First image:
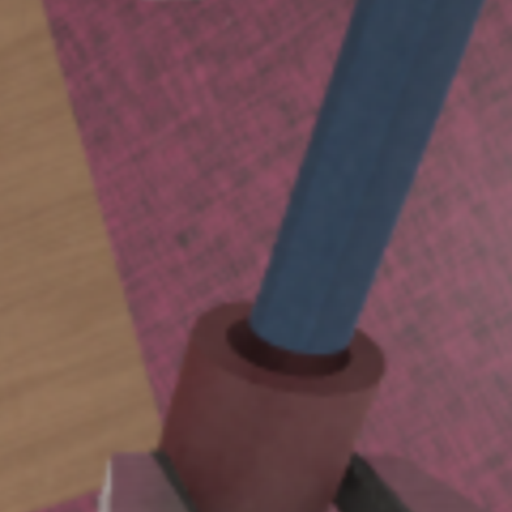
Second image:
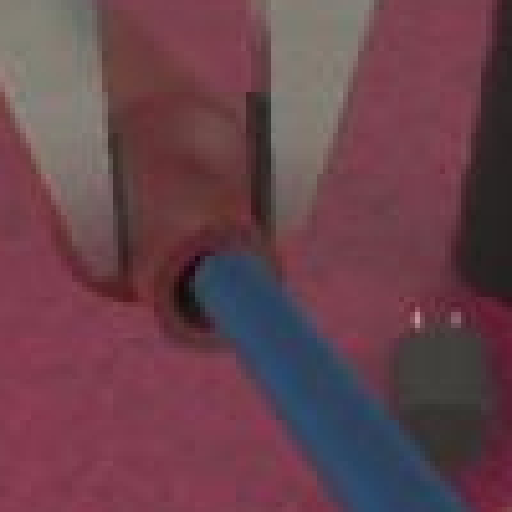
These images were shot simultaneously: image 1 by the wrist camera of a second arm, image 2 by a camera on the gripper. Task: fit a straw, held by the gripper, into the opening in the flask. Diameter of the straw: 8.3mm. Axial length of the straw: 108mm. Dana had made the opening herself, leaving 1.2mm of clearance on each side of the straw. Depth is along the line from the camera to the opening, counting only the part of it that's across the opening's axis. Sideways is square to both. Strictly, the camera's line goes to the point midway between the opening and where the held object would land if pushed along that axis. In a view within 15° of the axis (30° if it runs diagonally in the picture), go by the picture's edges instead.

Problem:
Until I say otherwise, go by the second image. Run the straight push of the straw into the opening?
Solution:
Not yet. Shift the straw 2.1 mm toward the bottom of the picture. Then push it straight in.
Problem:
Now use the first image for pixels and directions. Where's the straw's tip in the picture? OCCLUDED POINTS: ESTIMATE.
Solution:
(299, 328)
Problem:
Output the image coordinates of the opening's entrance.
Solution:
(287, 345)
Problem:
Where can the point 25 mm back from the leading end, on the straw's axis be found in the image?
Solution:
(403, 42)
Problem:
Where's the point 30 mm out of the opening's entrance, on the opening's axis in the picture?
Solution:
(407, 5)
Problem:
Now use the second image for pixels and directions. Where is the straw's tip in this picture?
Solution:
(227, 280)
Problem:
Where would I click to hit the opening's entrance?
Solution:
(217, 289)
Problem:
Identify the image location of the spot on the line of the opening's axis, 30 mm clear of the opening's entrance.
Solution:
(284, 382)
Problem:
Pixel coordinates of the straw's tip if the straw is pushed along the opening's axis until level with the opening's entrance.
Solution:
(221, 272)
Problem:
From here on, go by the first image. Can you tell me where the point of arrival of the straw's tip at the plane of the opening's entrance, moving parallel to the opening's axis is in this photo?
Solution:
(289, 357)
